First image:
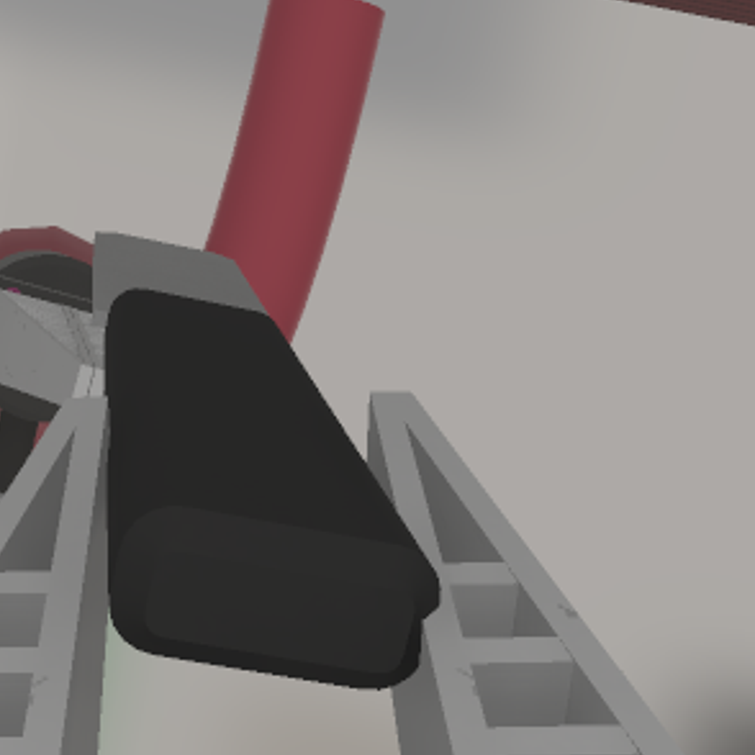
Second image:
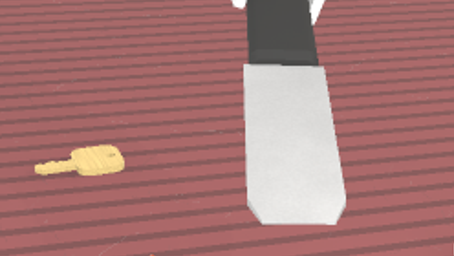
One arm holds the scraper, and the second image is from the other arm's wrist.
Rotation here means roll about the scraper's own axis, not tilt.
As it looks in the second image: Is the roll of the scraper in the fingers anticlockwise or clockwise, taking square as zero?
Anticlockwise
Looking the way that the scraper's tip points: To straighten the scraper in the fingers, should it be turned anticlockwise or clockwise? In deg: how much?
Anticlockwise, 13°
